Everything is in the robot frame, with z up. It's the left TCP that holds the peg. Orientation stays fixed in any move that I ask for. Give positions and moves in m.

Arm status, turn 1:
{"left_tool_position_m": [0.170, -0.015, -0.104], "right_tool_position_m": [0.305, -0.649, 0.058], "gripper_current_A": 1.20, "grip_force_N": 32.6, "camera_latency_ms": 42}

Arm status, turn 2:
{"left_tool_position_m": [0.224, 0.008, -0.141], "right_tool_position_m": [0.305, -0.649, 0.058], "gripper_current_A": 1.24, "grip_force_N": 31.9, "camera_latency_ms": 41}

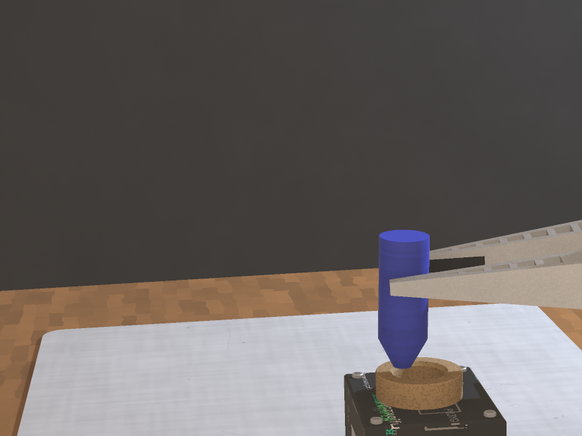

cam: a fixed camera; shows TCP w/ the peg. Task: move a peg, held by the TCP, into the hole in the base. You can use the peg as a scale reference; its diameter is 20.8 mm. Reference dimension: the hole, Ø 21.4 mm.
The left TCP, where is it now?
[0.224, 0.008, -0.141]
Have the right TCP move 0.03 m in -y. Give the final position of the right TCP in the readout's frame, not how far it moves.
[0.305, -0.679, 0.058]
